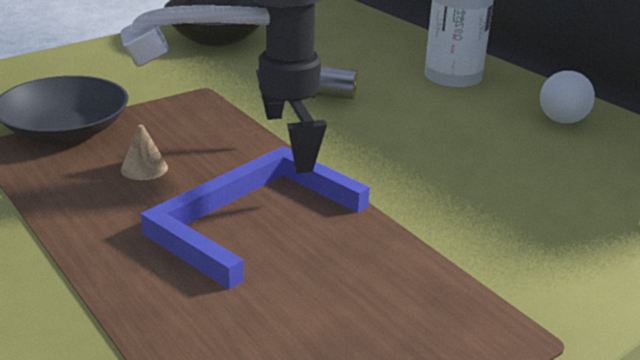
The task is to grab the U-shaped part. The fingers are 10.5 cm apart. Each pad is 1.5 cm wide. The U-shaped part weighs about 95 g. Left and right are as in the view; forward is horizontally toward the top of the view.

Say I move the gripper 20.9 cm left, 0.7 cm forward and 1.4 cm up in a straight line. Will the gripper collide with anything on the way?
No.
